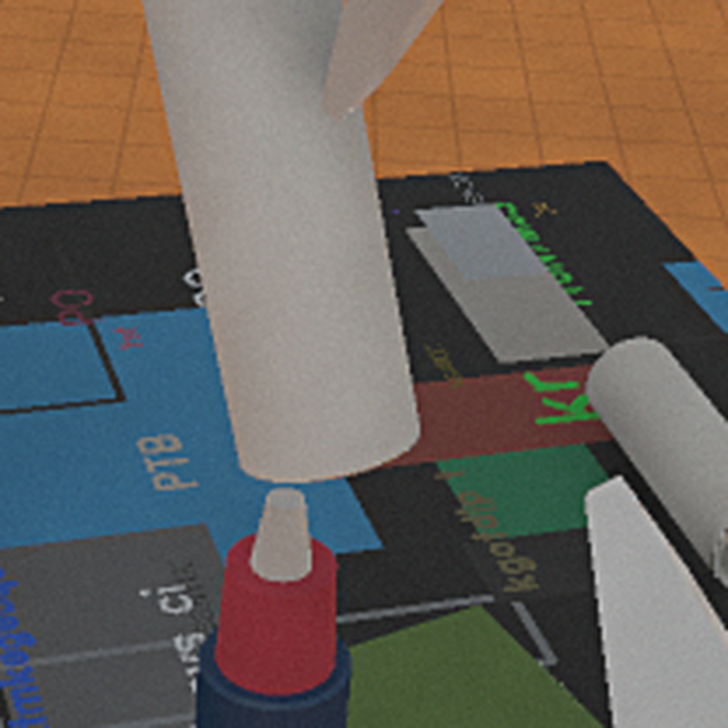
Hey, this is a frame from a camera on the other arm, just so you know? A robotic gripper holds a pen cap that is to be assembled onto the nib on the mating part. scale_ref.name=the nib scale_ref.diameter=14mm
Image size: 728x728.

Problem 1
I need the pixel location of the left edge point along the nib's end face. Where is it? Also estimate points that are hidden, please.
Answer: (267,496)
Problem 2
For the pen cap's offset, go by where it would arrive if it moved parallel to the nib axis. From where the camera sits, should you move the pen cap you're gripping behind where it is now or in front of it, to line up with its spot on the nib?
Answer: Behind
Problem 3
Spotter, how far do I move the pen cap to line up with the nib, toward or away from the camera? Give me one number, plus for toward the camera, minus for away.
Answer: -14.3 mm
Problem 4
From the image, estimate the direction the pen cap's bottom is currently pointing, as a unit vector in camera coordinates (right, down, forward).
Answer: [0.18, 0.93, 0.31]
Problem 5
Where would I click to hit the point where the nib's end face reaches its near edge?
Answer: (284,509)
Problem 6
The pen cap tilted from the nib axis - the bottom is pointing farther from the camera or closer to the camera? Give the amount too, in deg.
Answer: 13.5° closer
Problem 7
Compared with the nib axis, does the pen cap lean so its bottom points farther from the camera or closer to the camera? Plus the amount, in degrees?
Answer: 13.5° closer
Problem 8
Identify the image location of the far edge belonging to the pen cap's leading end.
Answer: (336,417)
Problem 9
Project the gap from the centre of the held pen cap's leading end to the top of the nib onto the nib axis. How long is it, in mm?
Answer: 16.4 mm
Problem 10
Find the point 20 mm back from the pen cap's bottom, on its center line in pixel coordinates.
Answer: (293,258)
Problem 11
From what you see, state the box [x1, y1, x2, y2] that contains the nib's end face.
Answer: [266, 487, 304, 509]
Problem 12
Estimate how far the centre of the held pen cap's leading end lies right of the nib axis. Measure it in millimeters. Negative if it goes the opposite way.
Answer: 4.3
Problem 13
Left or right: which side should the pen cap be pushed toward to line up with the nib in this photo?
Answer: left
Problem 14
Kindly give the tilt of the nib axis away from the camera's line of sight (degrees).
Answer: 55.2
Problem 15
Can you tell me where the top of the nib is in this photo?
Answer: (285,498)
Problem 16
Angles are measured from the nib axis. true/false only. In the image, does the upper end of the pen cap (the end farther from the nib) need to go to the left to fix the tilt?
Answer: false
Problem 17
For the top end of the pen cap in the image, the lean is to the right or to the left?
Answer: left
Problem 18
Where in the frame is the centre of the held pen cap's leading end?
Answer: (330,448)
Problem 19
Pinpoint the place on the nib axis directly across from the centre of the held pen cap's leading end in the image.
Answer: (294,371)
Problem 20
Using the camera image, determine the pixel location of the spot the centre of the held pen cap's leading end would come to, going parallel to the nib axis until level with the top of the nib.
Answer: (319,578)
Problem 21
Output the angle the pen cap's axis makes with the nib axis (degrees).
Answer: 19.8
